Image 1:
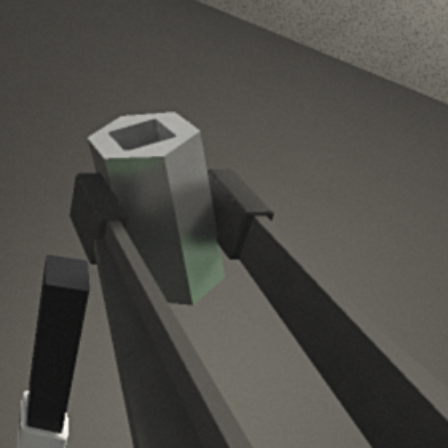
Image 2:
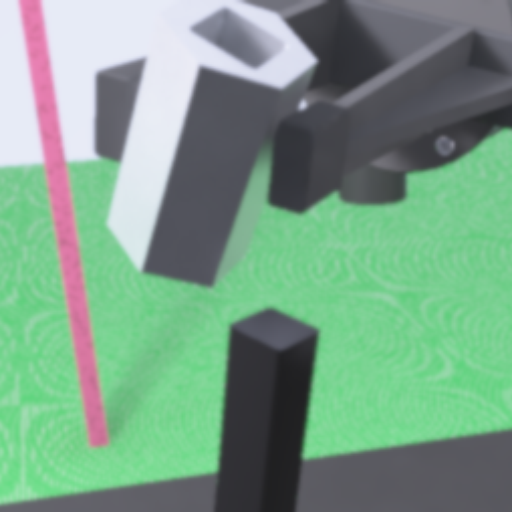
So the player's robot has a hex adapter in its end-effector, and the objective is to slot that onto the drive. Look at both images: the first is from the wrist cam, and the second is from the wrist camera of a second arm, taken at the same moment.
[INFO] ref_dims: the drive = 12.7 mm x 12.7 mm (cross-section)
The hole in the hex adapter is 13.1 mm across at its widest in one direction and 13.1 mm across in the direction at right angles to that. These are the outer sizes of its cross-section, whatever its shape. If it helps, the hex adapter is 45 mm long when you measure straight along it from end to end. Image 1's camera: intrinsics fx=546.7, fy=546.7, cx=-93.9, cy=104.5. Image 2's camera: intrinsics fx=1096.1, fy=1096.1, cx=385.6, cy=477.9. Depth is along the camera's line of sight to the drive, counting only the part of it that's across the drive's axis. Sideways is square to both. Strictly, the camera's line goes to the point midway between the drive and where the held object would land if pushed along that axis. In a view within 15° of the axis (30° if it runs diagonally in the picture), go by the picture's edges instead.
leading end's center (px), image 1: (169, 274)
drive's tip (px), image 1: (67, 272)
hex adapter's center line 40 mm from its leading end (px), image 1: (144, 150)
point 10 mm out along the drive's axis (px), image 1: (71, 246)
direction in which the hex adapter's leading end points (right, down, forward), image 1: [0.31, 0.90, 0.30]
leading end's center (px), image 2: (177, 241)
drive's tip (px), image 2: (275, 327)
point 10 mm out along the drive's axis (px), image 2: (280, 278)
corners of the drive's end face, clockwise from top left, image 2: (226, 325), (270, 306), (322, 330), (280, 350)
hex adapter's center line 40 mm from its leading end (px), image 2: (232, 62)
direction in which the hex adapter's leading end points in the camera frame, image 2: [-0.37, 0.61, 0.70]
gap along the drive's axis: 7 mm
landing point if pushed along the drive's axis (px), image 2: (175, 274)
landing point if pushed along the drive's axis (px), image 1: (164, 292)
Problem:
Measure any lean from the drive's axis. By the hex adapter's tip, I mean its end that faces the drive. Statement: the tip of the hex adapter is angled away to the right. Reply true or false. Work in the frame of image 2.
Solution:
false
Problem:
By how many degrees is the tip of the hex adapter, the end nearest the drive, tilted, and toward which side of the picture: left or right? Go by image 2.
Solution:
11.6° to the left
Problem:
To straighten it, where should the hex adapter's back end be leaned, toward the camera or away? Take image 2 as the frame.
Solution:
It should be leaned away from the camera.
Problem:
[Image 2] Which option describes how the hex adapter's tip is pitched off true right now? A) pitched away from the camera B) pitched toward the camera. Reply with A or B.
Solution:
A
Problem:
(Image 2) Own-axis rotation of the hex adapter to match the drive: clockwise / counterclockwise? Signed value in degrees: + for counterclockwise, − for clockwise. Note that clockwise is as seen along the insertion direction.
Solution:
-14.5
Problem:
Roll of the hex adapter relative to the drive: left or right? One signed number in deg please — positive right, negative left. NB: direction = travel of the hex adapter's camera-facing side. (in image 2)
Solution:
14.5
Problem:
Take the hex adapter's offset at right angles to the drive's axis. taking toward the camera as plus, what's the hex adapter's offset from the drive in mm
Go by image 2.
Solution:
-19 mm
